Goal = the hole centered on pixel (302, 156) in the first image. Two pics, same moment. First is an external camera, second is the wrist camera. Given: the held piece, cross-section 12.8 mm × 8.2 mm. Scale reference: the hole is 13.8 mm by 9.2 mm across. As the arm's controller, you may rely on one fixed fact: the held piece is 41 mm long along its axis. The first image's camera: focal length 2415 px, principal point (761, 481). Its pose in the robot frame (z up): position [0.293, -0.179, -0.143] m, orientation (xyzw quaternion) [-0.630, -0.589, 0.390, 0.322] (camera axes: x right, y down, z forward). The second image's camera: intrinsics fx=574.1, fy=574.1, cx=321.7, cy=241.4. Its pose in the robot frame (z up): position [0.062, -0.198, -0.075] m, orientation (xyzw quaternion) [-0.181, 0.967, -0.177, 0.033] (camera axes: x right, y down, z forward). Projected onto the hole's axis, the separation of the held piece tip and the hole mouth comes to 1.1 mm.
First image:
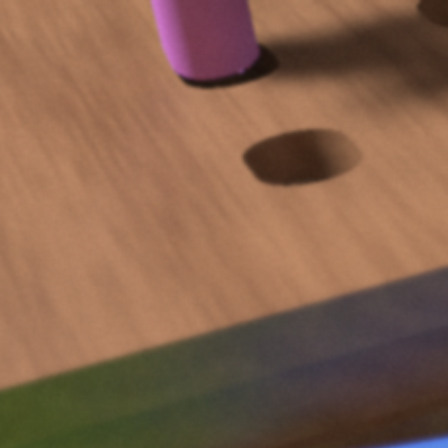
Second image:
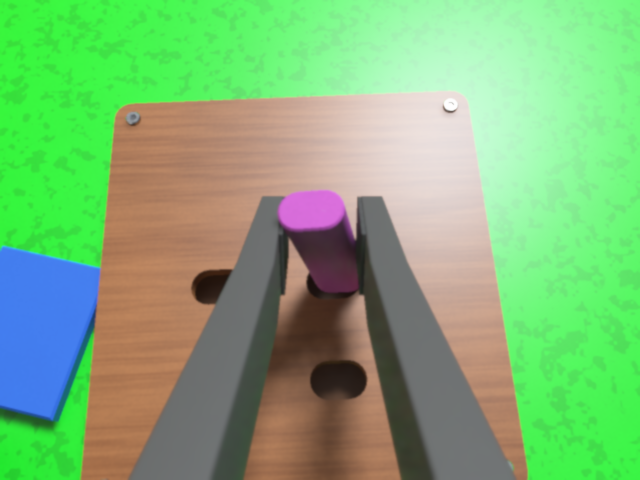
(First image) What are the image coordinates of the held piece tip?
(211, 50)

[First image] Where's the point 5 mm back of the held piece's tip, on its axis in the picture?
(200, 2)

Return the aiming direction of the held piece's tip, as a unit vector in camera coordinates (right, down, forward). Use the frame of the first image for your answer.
[0.07, 0.78, 0.62]

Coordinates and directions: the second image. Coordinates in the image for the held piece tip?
(340, 276)

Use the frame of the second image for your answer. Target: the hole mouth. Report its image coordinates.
(218, 286)

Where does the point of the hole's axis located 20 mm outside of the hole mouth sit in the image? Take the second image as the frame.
(202, 260)

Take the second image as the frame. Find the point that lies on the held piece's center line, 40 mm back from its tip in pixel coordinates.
(311, 211)

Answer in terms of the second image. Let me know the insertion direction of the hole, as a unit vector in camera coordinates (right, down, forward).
[0.00, 0.35, 0.94]

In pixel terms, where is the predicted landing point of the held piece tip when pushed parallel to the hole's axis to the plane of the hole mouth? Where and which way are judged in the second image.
(340, 278)

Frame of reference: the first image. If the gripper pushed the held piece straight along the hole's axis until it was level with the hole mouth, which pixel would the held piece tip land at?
(213, 61)

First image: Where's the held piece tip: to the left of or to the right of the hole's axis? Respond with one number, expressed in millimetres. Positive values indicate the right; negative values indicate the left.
-5.7

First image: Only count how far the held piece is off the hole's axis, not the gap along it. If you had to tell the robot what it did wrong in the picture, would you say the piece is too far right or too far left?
I'd say it's too far left.

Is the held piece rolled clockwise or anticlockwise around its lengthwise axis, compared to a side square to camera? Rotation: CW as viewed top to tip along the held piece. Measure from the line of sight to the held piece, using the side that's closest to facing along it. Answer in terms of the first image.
anticlockwise

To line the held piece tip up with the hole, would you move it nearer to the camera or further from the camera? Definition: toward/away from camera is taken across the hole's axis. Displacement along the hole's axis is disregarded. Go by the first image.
nearer

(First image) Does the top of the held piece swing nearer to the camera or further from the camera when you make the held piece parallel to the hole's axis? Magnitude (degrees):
further, 10 degrees

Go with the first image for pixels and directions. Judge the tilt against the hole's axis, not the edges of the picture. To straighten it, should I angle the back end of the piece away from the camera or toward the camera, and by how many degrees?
Away from the camera, 10 degrees

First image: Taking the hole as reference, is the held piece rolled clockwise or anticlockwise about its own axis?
clockwise

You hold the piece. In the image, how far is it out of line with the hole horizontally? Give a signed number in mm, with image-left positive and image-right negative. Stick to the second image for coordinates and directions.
-30.3 mm

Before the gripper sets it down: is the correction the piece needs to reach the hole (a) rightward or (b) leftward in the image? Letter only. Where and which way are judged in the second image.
b
